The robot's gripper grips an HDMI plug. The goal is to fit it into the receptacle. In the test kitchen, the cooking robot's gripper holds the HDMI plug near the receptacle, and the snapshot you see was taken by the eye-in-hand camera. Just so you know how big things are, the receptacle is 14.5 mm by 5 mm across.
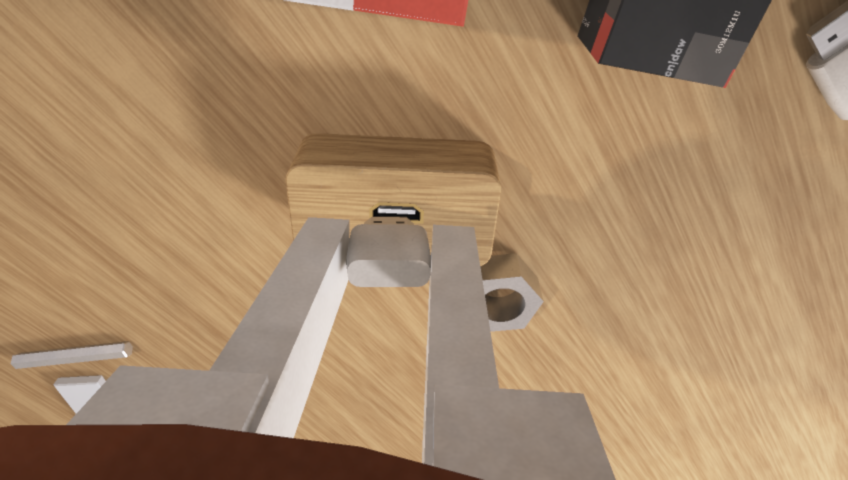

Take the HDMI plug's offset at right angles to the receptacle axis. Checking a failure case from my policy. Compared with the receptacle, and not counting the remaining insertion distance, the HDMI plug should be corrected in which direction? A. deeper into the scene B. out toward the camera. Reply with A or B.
A
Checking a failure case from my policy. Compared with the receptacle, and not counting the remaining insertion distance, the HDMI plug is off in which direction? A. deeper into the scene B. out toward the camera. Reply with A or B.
B
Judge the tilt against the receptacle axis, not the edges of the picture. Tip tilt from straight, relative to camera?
14° away from the camera.
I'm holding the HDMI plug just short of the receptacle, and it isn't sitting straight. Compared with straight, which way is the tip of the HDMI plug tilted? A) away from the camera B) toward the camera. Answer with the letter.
A
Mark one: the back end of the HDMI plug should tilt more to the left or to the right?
left
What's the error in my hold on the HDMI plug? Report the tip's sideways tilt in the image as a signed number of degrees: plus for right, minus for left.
-3°
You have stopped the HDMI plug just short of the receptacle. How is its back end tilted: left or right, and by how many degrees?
Right, 3°
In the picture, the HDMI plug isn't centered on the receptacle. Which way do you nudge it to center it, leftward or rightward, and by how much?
Rightward, 1.8 mm
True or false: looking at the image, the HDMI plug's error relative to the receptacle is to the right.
False
